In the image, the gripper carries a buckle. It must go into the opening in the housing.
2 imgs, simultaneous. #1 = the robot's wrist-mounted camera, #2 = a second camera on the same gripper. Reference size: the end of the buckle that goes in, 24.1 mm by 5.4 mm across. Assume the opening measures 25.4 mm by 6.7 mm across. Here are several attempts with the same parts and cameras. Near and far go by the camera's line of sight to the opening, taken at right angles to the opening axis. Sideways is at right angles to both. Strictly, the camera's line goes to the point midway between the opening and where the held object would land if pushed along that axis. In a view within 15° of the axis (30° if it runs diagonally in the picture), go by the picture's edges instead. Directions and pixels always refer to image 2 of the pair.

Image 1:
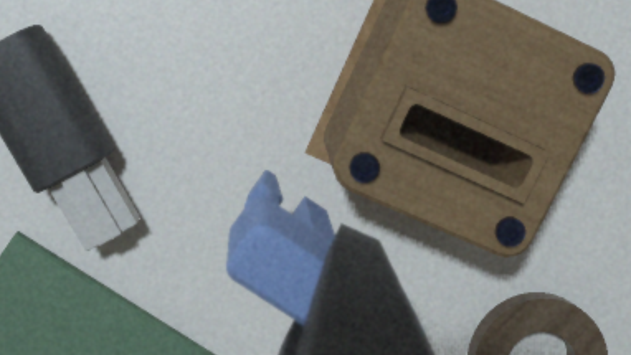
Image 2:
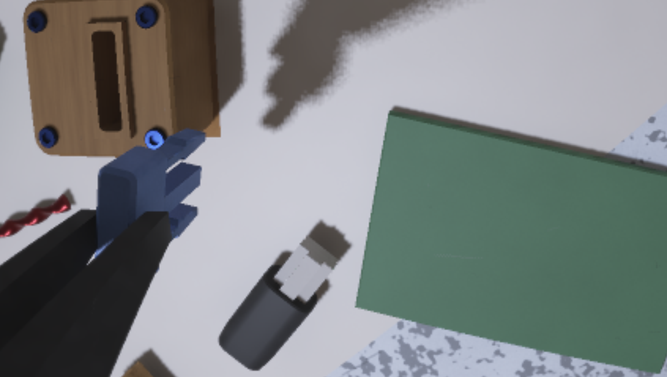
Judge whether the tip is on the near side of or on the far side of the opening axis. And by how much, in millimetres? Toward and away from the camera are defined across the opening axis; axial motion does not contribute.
Near side, 8.9 mm
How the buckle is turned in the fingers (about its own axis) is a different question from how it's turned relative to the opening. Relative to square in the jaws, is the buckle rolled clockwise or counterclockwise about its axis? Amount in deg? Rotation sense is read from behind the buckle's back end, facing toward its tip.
Clockwise, 11°
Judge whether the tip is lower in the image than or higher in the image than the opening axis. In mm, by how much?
Lower, 30.1 mm
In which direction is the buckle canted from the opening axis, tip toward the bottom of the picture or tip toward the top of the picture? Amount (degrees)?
Down, 1°
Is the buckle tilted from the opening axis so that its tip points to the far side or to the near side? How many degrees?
0°
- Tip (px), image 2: [191, 172]
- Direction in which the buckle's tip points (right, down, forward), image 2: [0.07, -0.25, 0.97]

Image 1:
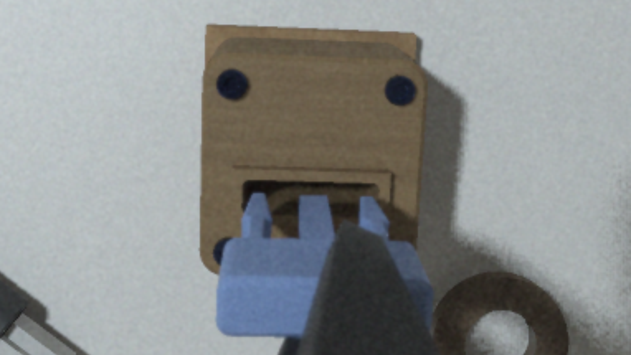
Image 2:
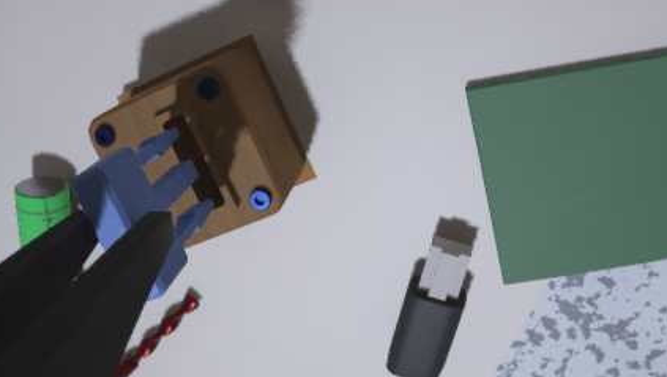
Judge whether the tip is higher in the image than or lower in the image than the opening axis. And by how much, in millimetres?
Higher, 0.2 mm
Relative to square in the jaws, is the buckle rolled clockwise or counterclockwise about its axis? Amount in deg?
Counterclockwise, 22°
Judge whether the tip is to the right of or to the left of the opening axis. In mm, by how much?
Right, 0.1 mm
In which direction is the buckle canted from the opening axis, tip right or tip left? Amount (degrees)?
0°
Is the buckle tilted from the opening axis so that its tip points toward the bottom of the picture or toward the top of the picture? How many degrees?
0°
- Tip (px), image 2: [186, 170]
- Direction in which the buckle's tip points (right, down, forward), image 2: [0.02, -0.26, 0.96]

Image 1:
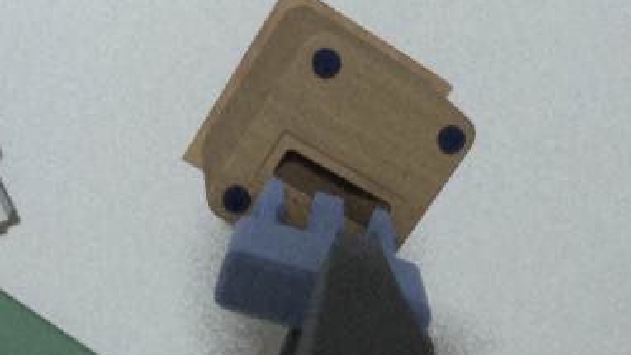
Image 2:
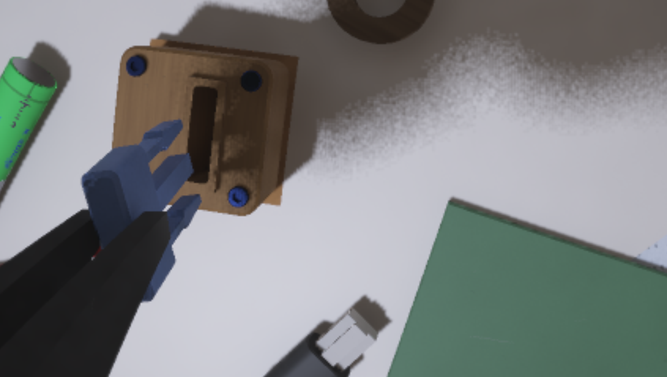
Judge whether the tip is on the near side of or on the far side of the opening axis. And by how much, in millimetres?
Far side, 2.9 mm
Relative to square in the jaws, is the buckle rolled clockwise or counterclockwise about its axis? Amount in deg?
Counterclockwise, 8°
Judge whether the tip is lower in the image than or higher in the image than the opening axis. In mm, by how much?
Lower, 4.5 mm
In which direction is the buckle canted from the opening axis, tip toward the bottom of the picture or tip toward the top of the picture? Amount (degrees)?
Up, 11°
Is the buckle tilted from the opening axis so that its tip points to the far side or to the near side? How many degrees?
Near side, 6°
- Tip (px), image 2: [181, 163]
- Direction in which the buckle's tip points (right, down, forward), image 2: [0.00, -0.31, 0.95]
